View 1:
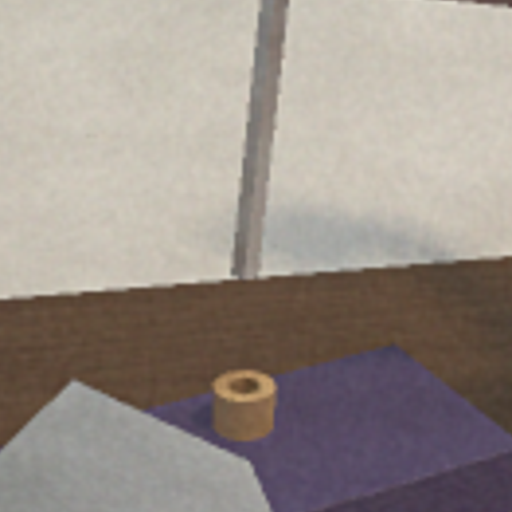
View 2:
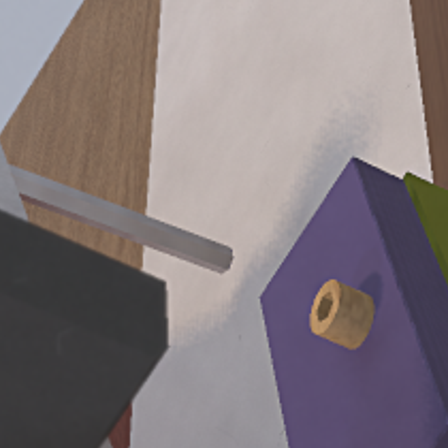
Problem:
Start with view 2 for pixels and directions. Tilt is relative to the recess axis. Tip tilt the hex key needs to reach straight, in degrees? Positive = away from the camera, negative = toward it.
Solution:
-2°
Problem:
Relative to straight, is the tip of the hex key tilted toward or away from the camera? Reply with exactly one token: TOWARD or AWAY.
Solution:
AWAY
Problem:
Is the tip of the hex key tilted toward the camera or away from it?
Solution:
away
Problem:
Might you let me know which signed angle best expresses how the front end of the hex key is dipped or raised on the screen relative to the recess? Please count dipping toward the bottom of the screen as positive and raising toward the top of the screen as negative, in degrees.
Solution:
-3°
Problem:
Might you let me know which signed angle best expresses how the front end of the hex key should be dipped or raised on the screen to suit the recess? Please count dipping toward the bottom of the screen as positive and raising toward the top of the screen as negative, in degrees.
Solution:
+3°
